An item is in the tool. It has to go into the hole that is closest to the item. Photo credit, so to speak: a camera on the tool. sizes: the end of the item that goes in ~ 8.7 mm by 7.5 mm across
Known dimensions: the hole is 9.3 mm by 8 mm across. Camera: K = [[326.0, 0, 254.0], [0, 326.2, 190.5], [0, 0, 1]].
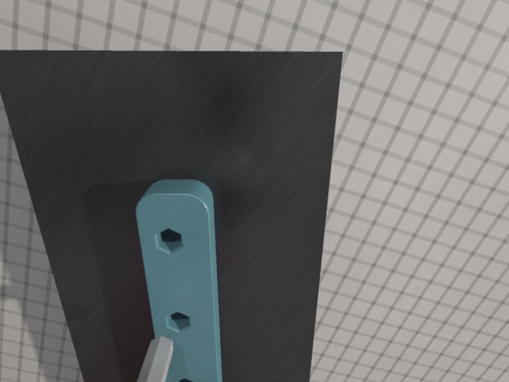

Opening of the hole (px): (178, 322)
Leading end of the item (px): (162, 344)
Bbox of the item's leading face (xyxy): [153, 336, 172, 351]
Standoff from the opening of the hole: 9 mm
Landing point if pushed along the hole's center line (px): (168, 325)
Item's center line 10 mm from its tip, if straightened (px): (155, 368)
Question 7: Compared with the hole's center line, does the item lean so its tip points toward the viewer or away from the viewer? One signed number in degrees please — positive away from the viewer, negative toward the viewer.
2.3
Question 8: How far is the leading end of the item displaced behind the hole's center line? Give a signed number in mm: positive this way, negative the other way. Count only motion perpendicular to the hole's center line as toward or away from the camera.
3
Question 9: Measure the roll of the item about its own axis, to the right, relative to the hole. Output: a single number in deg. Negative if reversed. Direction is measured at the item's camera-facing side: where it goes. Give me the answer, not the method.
-0.3
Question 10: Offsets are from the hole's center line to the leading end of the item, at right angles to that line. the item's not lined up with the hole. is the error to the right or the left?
to the left
